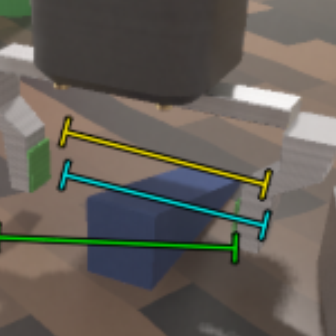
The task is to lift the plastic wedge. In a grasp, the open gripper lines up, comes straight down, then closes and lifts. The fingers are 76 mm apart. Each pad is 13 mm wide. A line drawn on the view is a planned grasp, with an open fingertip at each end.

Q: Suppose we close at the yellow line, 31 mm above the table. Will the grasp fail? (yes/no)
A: yes
